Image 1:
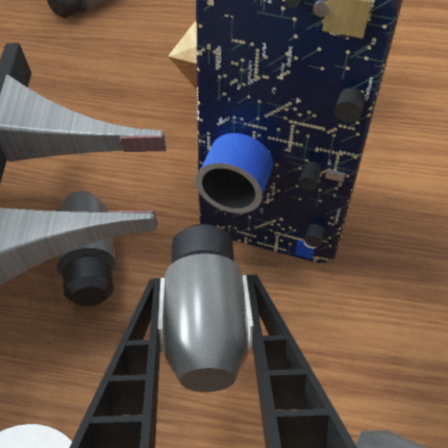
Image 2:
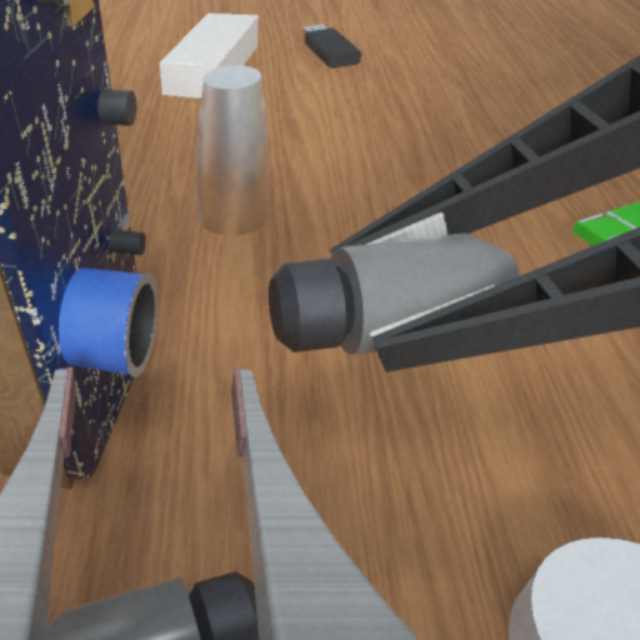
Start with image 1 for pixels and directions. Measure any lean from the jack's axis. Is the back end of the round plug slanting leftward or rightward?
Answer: It slants rightward.
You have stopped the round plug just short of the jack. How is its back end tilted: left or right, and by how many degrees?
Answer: Right, 20°
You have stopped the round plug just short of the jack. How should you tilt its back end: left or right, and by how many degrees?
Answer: Left, 20°
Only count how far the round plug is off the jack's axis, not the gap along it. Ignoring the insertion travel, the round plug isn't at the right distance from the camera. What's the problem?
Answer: It's too close to the camera.
